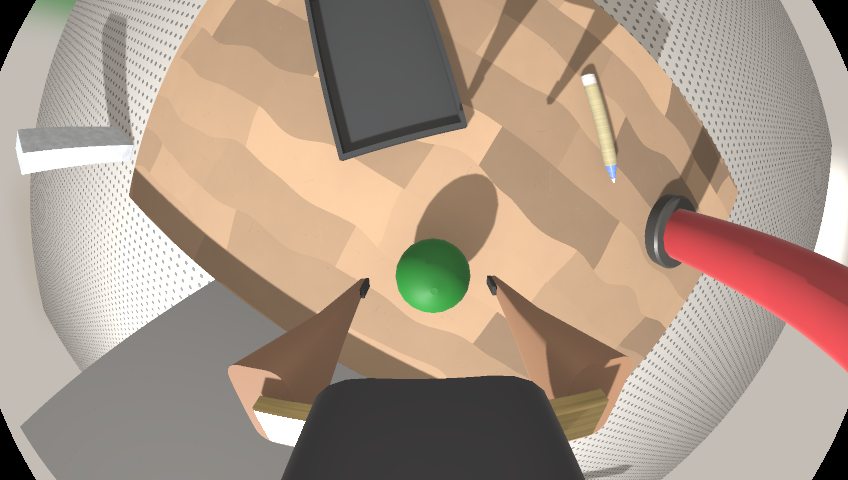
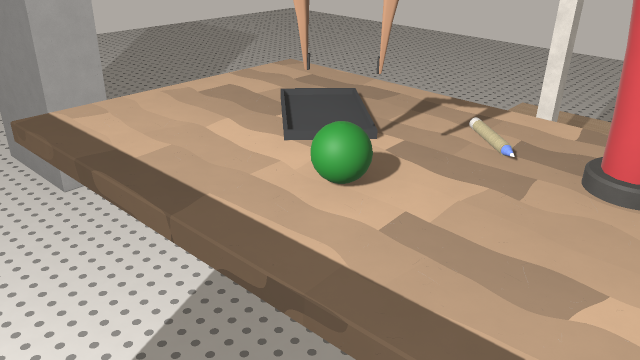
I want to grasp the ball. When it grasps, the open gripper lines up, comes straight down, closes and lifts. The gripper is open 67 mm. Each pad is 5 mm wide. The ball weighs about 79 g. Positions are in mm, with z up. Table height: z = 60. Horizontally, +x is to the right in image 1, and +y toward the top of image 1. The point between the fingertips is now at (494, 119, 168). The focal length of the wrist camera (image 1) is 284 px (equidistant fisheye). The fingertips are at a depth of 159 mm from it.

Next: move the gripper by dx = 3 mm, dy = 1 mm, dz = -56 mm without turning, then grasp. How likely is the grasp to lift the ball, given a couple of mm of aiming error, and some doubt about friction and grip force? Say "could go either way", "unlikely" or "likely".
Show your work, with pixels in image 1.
Open fingertips: (387, 251) and (476, 249)
Their height above the table: 52 mm
Way in: clear.
Between the pads: nothing. They close 2 mm to the side of it.
Answer: unlikely
